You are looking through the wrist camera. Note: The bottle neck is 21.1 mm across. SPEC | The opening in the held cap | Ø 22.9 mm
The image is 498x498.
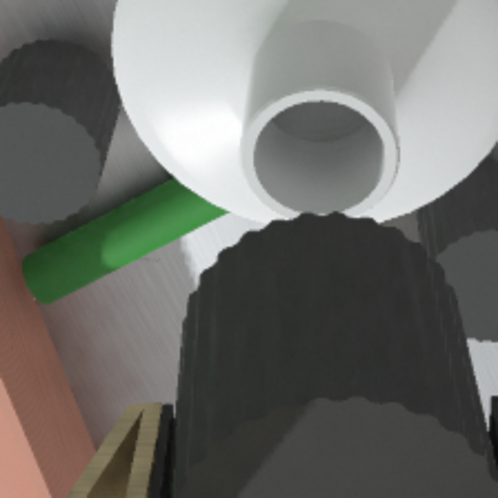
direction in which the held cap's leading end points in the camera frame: [-0.05, -0.35, 0.94]
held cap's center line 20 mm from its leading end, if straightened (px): (321, 476)
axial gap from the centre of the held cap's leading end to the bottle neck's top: 39.7 mm
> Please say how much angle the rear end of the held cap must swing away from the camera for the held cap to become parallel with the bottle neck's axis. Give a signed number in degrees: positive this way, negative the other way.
2
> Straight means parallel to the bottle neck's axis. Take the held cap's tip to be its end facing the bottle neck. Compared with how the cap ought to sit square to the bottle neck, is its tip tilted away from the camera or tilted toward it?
Away from the camera
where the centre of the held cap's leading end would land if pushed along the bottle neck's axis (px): (322, 136)
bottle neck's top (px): (319, 158)
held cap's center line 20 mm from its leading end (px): (332, 469)
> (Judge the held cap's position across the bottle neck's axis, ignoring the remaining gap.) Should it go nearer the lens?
No
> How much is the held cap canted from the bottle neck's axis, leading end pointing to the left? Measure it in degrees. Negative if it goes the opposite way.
3
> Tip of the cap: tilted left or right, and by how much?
Left by 3°
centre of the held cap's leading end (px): (322, 333)
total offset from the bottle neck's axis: 3.4 mm
